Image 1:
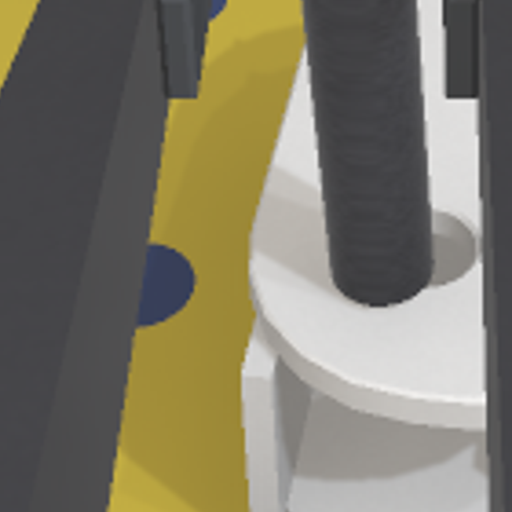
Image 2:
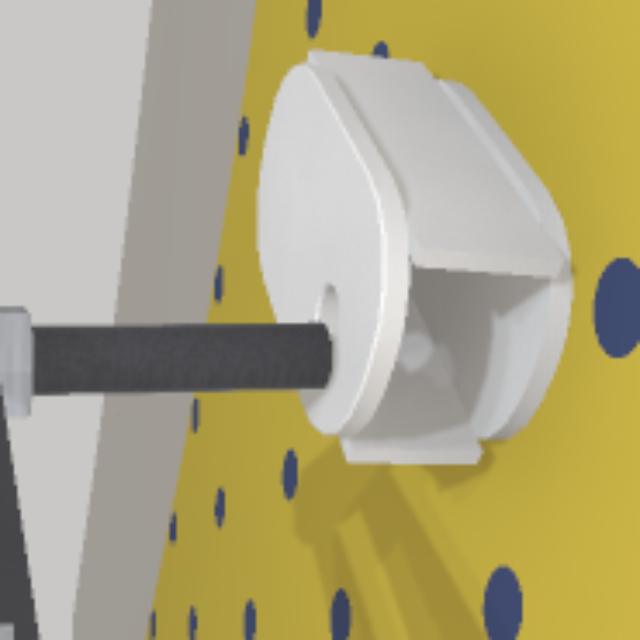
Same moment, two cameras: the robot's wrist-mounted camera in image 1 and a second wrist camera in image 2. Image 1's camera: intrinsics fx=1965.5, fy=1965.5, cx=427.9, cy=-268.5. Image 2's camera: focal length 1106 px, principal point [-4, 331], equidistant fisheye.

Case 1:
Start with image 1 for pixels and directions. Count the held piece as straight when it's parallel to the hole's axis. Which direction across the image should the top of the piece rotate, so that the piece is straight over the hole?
Right

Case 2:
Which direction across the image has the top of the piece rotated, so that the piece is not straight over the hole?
Left

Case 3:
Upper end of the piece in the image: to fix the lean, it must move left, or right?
right

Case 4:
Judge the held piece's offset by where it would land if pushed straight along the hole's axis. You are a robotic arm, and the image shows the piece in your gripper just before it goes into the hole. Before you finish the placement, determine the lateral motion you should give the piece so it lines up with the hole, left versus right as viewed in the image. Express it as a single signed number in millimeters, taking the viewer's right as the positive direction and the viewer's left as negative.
+3.9 mm

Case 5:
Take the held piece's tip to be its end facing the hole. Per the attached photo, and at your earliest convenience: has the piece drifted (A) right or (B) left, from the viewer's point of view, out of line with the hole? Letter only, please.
B

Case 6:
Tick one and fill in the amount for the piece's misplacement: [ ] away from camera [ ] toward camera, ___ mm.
Toward camera, 3.9 mm

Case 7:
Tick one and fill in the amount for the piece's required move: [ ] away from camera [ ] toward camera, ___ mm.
Away from camera, 3.9 mm

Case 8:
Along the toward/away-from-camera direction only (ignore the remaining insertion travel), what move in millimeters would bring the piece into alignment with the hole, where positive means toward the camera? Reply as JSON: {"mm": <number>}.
{"mm": -3.9}

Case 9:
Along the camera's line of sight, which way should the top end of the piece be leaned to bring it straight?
Away from the camera

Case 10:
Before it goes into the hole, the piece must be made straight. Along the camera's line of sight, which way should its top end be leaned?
Away from the camera

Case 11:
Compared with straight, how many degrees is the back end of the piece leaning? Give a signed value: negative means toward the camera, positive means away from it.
-3°
